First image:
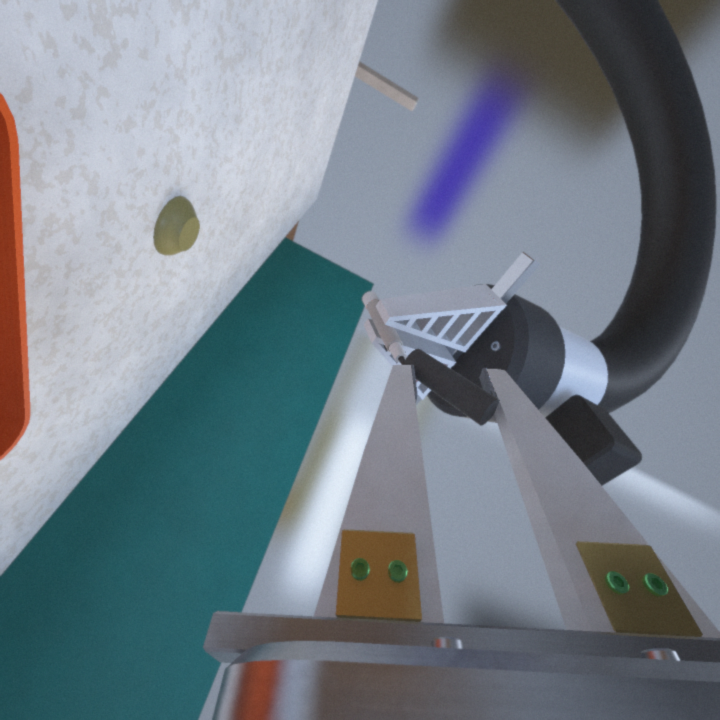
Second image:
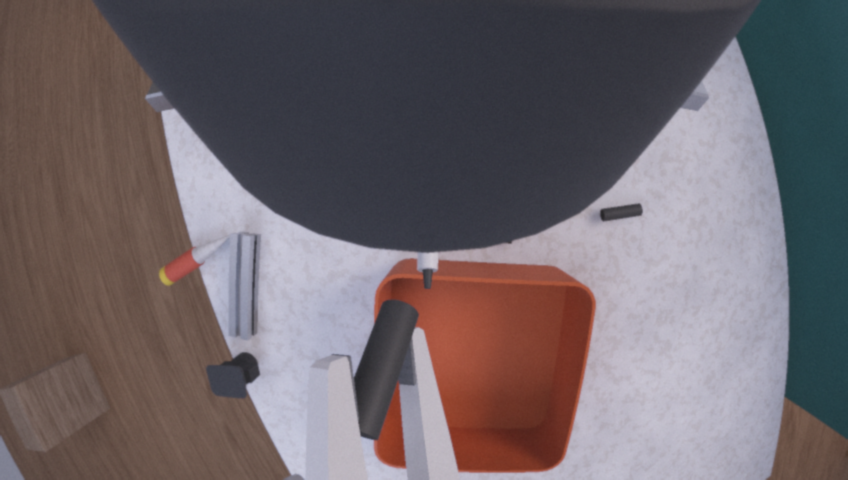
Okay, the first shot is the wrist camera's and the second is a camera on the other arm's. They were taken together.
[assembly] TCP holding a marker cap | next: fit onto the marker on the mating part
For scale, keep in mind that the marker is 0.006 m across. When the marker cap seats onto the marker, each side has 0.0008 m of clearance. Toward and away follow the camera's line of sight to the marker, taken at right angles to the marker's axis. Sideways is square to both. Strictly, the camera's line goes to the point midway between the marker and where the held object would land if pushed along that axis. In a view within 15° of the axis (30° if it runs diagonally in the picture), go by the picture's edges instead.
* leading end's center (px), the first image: (412, 360)
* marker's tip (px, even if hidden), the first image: (405, 366)
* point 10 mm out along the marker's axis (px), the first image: (413, 382)
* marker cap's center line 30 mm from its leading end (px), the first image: (474, 402)
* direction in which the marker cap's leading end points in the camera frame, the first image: [-0.63, -0.49, 0.60]
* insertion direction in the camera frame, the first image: [-0.26, -0.68, 0.69]
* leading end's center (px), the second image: (400, 309)
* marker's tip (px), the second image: (427, 288)
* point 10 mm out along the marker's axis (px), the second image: (427, 324)
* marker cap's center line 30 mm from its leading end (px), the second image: (364, 410)
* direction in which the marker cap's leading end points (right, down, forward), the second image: [0.27, -0.75, 0.60]
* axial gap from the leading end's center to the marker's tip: 5 mm
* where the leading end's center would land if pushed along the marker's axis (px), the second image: (400, 291)
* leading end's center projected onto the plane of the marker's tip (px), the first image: (407, 351)
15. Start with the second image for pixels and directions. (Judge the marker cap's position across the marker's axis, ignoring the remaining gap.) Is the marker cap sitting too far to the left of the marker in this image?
Yes
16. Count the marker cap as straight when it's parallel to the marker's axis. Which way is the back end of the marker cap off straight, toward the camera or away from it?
Toward the camera, by 18°.
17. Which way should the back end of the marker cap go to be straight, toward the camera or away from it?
Away from the camera, by 18°.
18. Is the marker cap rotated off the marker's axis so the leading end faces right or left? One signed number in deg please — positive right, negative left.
+16
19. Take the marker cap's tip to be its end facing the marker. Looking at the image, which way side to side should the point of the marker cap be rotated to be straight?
Left
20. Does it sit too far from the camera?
Yes.
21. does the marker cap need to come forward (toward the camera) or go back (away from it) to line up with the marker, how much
forward, 4 mm
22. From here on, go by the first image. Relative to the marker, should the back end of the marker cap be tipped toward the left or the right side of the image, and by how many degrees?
Toward the left side, 23 degrees
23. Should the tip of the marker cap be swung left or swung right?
It should be swung right.
